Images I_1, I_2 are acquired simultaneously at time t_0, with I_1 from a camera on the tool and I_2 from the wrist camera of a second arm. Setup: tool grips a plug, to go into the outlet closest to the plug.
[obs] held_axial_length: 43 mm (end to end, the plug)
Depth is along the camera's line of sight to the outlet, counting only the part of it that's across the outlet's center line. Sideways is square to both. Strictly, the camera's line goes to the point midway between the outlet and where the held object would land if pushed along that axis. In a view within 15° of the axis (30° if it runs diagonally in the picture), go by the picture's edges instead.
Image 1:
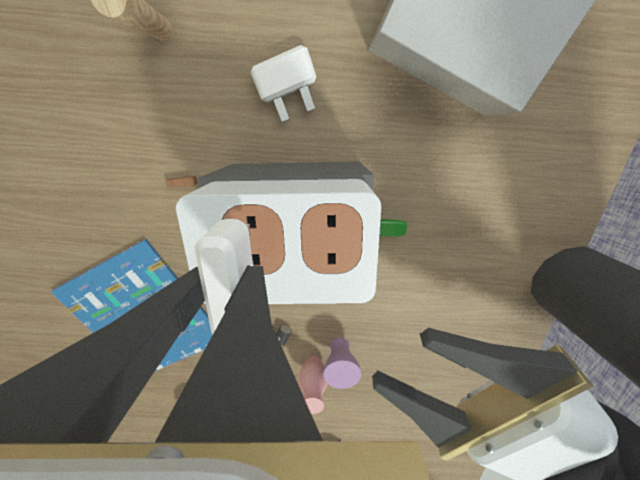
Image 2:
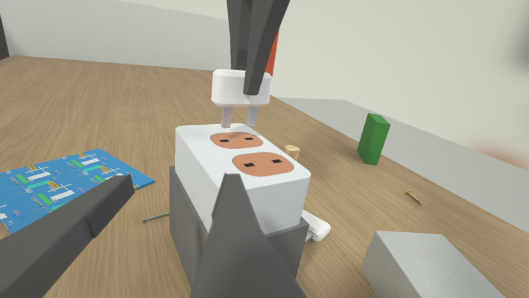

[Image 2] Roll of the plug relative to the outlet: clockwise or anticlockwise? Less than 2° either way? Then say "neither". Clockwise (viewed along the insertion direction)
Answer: neither
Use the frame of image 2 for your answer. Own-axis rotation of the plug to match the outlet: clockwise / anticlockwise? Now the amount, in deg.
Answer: 0°
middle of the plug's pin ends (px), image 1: x=248, y=250
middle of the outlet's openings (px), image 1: x=253, y=241
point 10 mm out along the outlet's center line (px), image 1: x=249, y=249
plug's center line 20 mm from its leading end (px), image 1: x=237, y=268
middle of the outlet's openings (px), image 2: x=237, y=139
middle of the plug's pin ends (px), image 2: x=238, y=126
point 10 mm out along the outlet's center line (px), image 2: x=238, y=128
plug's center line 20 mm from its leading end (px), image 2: x=241, y=101
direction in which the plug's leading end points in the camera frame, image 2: [-0.14, 0.91, 0.39]
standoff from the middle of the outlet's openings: 11 mm
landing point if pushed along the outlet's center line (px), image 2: x=237, y=139
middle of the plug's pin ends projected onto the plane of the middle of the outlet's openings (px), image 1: x=253, y=241
